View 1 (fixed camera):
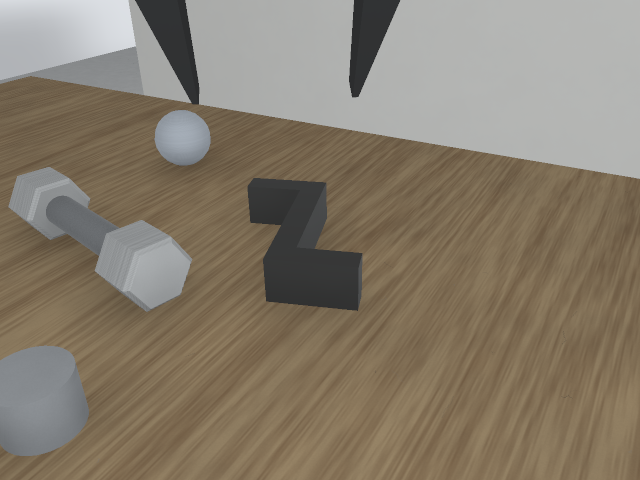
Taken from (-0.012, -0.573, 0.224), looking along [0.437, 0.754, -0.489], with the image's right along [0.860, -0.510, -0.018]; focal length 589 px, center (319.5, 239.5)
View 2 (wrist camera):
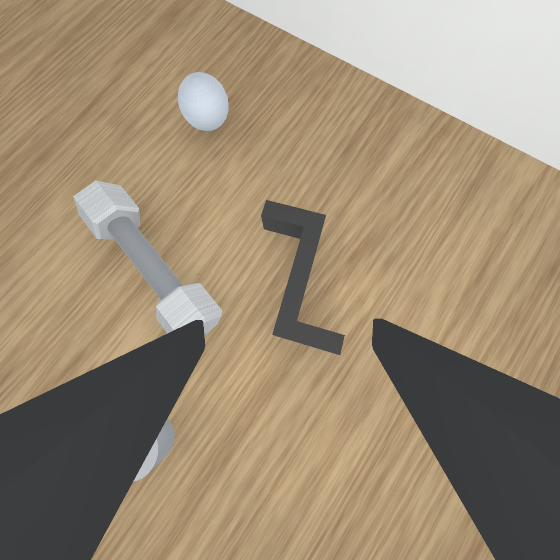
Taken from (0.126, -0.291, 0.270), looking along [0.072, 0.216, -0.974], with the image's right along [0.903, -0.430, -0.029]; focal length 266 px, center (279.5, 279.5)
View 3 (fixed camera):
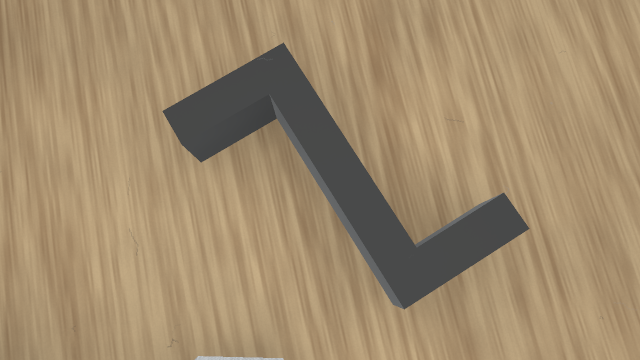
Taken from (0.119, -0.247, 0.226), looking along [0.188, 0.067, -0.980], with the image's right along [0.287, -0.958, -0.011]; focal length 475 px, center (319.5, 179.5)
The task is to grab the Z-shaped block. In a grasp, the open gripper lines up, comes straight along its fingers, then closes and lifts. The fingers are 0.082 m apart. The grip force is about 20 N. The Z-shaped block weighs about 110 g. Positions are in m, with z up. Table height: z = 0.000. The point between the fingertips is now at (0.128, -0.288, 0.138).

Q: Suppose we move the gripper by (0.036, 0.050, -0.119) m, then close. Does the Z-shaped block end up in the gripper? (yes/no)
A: yes

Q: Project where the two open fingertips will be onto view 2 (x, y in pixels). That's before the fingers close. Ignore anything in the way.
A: (257, 274) and (341, 273)
